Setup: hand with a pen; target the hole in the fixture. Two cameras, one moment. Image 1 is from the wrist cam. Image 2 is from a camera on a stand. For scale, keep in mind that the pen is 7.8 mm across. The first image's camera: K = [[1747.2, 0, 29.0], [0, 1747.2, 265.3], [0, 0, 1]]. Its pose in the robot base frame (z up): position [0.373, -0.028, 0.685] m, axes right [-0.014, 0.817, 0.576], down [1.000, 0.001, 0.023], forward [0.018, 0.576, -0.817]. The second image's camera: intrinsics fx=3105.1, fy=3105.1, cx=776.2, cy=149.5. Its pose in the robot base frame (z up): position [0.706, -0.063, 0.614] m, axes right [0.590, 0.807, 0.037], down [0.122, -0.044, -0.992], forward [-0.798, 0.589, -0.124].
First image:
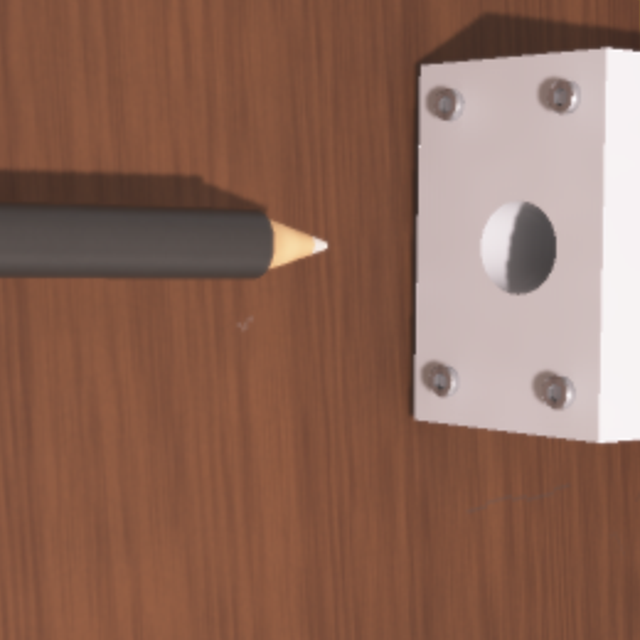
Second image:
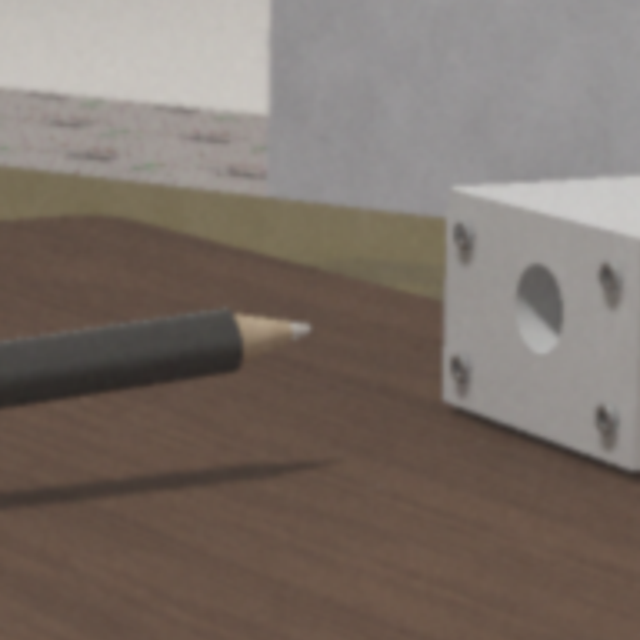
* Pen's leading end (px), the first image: x=325, y=245
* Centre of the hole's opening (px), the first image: x=518, y=247
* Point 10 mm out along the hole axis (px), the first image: x=463, y=247
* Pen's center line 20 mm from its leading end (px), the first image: x=183, y=242
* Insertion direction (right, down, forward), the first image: [0.82, 0.00, 0.58]
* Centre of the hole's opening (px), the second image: x=539, y=308
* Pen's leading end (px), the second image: x=308, y=329
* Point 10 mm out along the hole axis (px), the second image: x=471, y=314
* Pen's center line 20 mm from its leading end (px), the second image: x=156, y=352
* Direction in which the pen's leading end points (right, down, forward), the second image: [0.81, -0.10, 0.58]
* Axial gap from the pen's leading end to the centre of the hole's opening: 3.3 cm
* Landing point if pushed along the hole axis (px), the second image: x=538, y=309
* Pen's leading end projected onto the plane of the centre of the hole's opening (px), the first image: x=517, y=247

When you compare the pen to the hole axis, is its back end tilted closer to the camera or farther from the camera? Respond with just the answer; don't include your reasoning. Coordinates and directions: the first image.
Farther

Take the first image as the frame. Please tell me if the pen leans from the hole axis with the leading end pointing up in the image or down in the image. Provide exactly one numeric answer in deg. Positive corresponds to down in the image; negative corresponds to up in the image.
0
